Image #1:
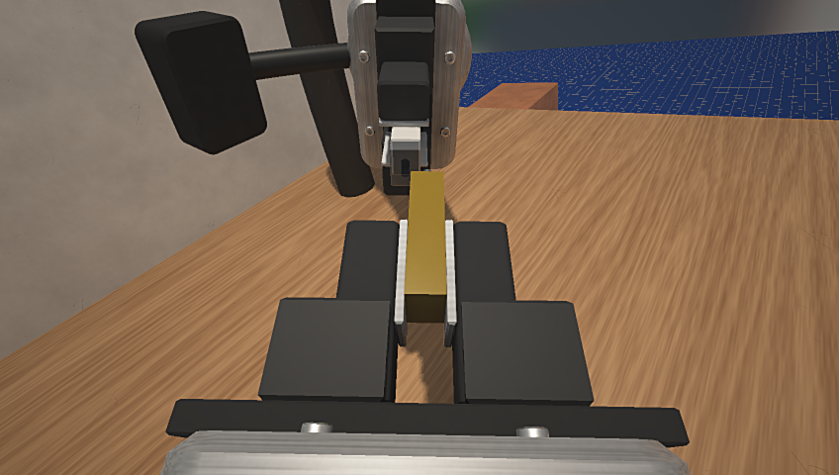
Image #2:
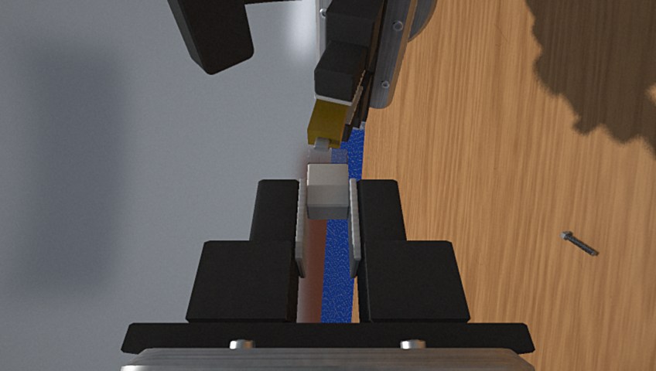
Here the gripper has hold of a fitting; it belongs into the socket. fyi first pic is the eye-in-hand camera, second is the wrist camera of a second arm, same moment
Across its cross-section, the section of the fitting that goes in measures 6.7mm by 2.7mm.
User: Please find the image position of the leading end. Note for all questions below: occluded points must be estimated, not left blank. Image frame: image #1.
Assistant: (427, 176)
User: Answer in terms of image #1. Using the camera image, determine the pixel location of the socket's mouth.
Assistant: (405, 168)
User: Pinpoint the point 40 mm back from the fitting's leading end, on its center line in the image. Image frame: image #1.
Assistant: (425, 290)
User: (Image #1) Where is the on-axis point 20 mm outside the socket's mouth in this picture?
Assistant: (403, 203)
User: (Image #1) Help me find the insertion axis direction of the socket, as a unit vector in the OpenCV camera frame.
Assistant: [0.00, -0.65, 0.76]
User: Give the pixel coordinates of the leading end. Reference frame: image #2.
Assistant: (321, 149)
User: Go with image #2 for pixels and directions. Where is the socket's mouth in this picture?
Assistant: (327, 157)
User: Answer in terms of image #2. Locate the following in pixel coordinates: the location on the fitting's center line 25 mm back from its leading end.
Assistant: (331, 108)
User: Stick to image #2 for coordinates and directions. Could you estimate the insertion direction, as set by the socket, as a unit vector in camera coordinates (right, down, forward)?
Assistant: [0.00, 0.83, -0.56]
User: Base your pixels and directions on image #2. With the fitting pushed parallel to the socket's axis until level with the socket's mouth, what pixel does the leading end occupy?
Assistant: (320, 168)
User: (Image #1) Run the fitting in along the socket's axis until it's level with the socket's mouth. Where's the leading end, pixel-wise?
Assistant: (426, 160)
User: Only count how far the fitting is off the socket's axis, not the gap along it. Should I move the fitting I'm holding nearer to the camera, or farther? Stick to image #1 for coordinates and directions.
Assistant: I should move it farther.
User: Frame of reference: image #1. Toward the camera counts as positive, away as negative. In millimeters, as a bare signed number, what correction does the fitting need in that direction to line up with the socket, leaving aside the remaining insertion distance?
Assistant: -3
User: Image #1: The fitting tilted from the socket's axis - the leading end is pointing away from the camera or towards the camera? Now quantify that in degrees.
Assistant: towards, 11 degrees
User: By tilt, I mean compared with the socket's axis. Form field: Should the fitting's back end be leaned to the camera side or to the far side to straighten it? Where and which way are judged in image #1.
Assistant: The back end should be leaned 11° to the camera side.
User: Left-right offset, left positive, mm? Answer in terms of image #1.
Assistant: -7 mm
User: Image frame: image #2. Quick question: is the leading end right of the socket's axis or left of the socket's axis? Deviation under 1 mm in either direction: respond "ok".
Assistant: left
